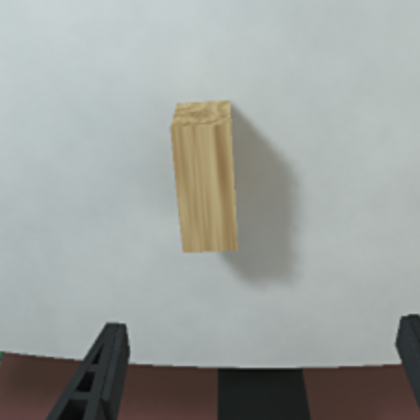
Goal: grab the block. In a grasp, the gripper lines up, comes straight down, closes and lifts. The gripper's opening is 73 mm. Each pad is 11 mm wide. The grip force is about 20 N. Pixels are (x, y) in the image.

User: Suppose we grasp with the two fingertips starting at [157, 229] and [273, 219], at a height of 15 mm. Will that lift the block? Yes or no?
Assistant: Yes
